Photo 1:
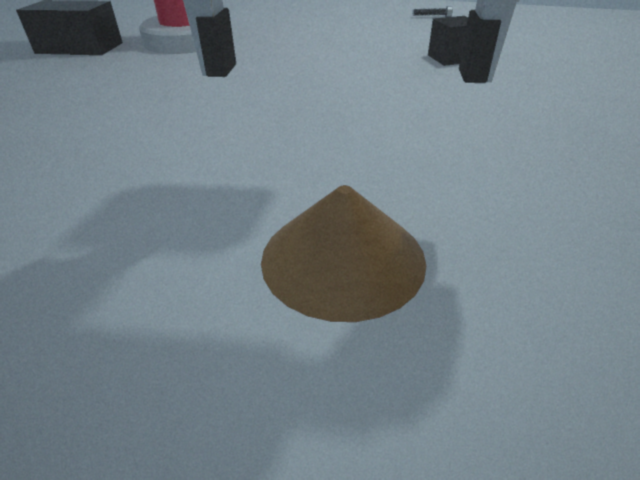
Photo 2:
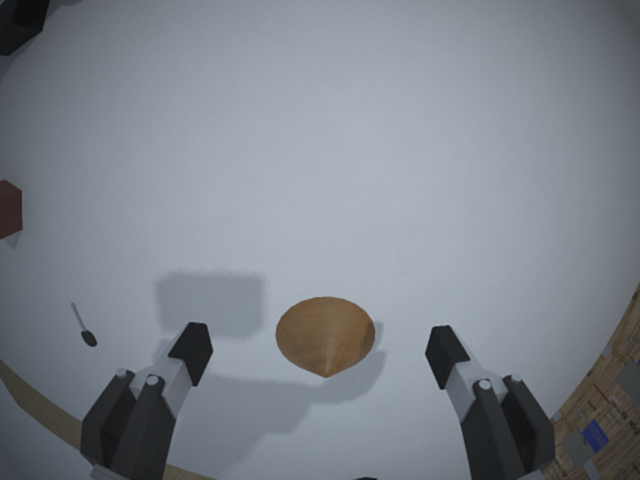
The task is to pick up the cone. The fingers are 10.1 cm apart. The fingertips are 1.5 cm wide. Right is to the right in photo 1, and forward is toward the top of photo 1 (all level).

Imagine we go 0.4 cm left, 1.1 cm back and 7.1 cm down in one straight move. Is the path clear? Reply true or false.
false
